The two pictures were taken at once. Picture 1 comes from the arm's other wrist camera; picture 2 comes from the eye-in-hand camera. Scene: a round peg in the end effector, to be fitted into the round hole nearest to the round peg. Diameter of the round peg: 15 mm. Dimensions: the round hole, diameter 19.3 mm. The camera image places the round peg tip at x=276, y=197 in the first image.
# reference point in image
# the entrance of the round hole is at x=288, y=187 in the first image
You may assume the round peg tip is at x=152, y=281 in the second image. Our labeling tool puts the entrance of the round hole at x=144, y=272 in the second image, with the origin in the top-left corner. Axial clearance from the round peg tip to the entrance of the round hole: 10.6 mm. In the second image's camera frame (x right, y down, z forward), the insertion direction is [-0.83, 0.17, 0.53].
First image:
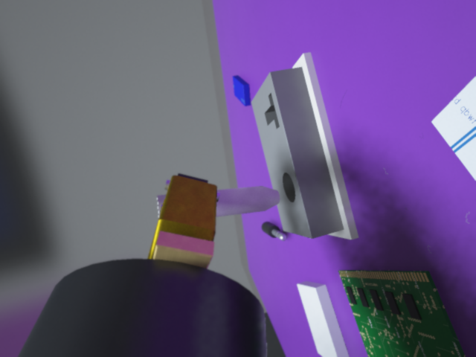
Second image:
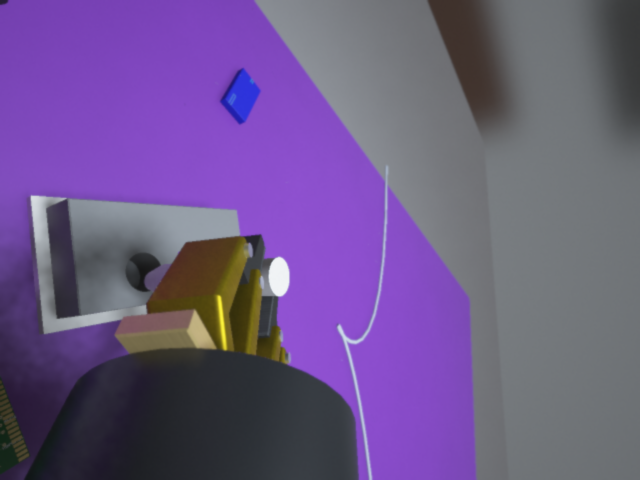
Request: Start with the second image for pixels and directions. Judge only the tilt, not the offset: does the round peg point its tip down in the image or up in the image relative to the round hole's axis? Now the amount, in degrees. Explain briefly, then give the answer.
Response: Tip at x=152, y=281
50 mm back along its center line: x=240, y=278
If it were straight, that would be at x=227, y=266
The difference has a component of 14.4 px down in the image
At about 2.48 px/mm, that's 14.4 / 2.48 = 5.8 mm
Its back end leans asin(5.8 / 50) = 7° that way, so its tip points up in the image
Answer: 7° up
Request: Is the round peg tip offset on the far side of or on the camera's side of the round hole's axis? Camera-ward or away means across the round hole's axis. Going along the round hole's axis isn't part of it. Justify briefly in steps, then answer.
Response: The second image: tip at x=152, y=281, round hole at x=144, y=272
The first image: tip at x=276, y=197, round hole at x=288, y=187
Let g be the gap along the axis, d the offset away from the second image's camera, and s the offset downward in the second image
s ≈ 4.9 mm
In the second image it looks 2.2 mm out along the axis: 0.54 g + 0.84 d - 0.02 s = 2.2
In the first image it looks 8.2 mm out along the axis: 0.94 g + 0.02 d - 0.34 s = 8.2
Solving: g = 10.6 mm, d = -4.1 mm
Answer: camera's side
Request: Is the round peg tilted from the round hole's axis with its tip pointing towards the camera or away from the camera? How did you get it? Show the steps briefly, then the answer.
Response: If it were straight, the round peg would be seen about 34° from end-on
It's seen about 42° from end-on
Its back end leans 42 - 34 = 8° away from the camera, so its tip points towards the camera
Answer: towards
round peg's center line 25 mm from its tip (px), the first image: x=236, y=201
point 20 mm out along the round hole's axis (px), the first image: x=258, y=195
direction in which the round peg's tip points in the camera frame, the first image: [0.95, -0.08, 0.29]
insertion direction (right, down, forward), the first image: [0.95, -0.23, 0.20]
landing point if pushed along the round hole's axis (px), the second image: x=138, y=283
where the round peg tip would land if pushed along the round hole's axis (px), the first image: x=293, y=192
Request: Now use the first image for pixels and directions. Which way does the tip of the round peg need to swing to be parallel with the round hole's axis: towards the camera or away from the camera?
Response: towards
